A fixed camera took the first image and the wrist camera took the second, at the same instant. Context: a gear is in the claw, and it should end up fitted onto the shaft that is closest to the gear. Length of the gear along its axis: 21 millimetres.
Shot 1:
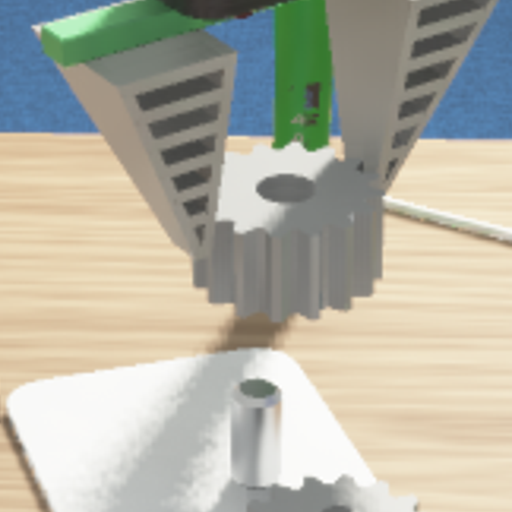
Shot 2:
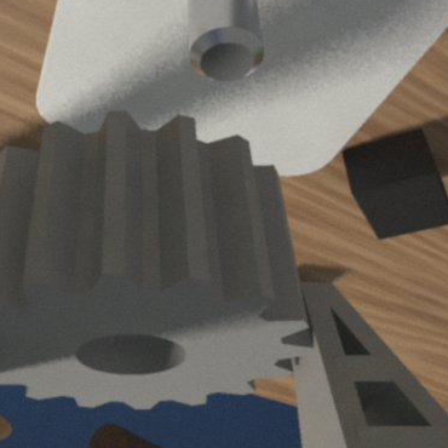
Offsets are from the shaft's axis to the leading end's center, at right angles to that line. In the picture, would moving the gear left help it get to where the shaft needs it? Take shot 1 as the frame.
Yes

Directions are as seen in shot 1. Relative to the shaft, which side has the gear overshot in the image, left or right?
Right

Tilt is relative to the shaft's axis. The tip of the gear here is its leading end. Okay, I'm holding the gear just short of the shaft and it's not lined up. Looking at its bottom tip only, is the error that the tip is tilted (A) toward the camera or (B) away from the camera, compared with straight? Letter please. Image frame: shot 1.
B

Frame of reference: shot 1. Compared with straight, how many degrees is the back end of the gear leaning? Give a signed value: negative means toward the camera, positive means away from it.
-2°

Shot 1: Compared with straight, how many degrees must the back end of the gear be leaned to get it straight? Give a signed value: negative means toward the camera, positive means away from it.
+2°

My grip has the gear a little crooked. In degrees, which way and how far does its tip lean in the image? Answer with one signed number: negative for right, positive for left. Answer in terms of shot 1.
-2°

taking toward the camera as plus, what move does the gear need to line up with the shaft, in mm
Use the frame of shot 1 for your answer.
+16 mm
